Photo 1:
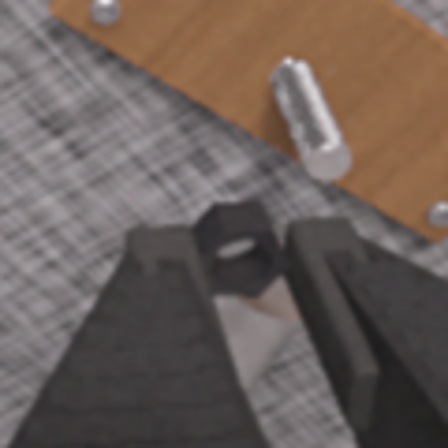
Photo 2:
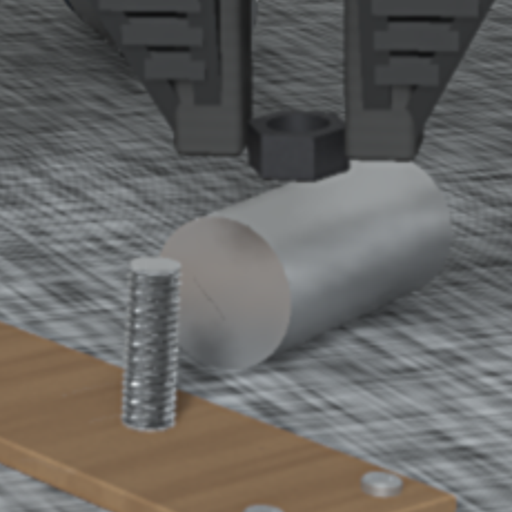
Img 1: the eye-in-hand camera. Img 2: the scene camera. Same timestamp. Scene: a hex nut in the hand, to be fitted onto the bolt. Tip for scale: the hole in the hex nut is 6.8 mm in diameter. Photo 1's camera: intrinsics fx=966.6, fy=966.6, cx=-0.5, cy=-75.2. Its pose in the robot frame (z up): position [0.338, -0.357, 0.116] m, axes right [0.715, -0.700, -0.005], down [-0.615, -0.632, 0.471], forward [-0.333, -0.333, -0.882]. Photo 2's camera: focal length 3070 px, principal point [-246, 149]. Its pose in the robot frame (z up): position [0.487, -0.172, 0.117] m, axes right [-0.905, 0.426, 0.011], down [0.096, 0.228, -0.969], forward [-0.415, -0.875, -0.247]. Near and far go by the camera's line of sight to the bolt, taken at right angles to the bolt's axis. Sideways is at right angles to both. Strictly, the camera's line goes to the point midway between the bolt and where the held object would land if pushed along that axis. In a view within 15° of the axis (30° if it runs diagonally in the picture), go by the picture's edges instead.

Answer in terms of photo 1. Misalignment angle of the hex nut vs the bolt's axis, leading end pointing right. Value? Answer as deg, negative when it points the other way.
-4.4
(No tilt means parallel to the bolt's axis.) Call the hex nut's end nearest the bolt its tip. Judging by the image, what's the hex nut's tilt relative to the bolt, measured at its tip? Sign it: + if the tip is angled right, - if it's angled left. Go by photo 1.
-4.4°
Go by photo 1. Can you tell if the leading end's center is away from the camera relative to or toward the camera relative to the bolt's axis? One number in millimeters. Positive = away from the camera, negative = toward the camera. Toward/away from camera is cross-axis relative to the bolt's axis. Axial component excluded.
-6.4
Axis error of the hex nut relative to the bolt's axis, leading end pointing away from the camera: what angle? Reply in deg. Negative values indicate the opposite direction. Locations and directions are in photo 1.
2.2
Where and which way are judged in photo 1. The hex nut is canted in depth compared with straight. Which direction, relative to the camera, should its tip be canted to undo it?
Toward the camera
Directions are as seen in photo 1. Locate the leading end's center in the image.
[229, 232]
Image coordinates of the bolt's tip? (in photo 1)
[329, 164]
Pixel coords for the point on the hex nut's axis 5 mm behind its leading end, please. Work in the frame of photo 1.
[241, 264]
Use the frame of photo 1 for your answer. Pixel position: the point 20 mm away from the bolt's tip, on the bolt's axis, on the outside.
[383, 290]
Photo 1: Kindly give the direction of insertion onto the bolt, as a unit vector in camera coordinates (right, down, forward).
[0.01, -0.47, 0.88]
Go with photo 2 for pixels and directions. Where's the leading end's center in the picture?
[298, 169]
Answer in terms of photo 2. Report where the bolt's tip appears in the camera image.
[154, 263]
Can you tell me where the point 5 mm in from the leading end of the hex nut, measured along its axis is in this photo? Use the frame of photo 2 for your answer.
[298, 124]
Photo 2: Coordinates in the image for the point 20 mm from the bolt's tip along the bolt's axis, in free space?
[162, 86]
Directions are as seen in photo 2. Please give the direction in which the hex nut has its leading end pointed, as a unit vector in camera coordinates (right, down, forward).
[0.06, 0.96, 0.29]
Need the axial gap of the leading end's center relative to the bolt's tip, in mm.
12.4
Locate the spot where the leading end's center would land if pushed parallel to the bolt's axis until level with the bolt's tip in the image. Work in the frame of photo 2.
[292, 280]
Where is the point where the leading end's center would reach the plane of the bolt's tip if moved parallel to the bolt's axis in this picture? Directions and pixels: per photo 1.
[209, 159]
